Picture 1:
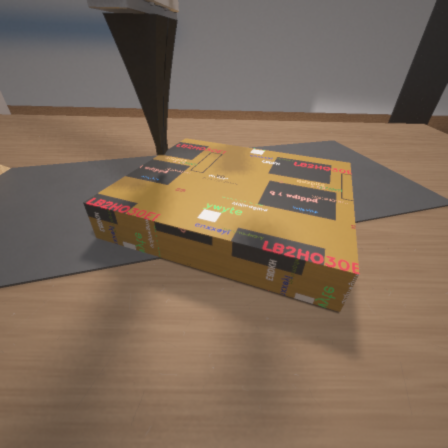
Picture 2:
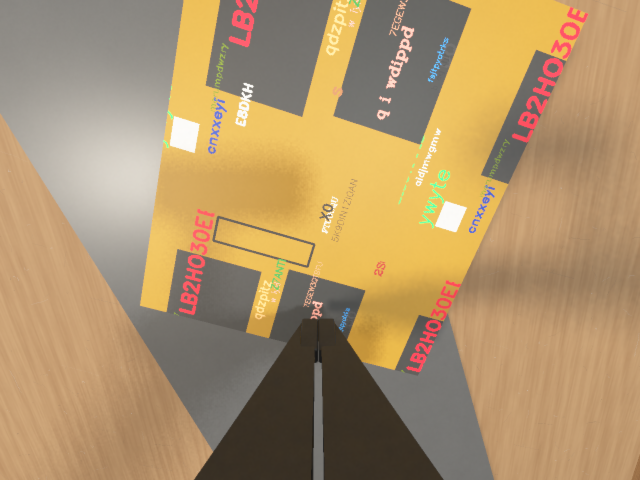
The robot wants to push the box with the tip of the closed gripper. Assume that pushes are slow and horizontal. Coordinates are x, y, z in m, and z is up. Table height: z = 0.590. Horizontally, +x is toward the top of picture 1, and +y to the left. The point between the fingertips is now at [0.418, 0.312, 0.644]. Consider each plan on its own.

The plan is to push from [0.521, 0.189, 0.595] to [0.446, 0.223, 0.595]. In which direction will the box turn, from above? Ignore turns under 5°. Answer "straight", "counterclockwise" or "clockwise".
straight

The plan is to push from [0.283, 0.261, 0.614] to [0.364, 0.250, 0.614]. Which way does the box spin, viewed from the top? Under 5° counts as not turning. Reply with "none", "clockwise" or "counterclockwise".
none

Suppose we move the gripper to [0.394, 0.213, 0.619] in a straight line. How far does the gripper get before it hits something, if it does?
About 0.079 m

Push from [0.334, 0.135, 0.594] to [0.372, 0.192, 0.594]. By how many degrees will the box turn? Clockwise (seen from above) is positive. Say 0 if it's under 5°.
0

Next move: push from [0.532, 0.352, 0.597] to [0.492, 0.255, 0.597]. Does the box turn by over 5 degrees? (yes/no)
yes

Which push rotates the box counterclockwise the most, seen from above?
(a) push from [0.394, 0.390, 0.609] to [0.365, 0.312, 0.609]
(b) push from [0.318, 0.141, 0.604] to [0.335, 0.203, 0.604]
(a)

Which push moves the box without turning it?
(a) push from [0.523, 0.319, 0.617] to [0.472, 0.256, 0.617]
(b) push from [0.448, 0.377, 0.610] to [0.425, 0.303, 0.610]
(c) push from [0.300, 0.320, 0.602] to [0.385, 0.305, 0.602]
(b)
